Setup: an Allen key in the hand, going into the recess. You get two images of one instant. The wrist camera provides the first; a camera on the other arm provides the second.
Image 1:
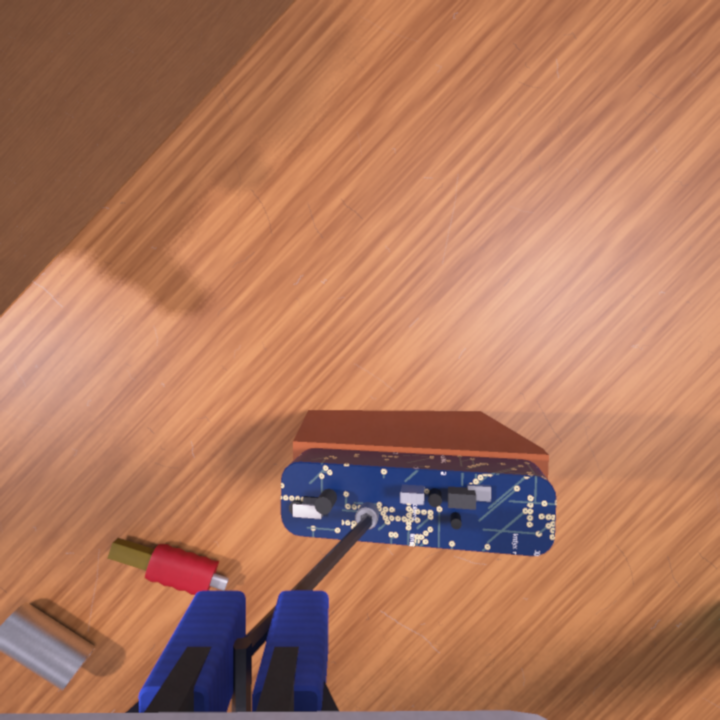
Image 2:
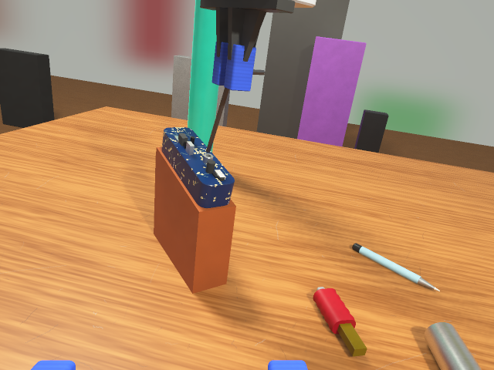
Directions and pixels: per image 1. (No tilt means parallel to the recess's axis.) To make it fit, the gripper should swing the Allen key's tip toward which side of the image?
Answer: Left
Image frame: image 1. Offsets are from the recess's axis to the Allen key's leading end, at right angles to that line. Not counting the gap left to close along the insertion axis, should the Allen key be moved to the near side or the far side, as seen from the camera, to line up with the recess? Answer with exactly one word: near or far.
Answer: far
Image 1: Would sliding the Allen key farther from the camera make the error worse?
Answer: No
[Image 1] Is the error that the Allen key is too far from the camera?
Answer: No
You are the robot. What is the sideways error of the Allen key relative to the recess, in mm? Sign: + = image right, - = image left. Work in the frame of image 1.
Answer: +0.8 mm
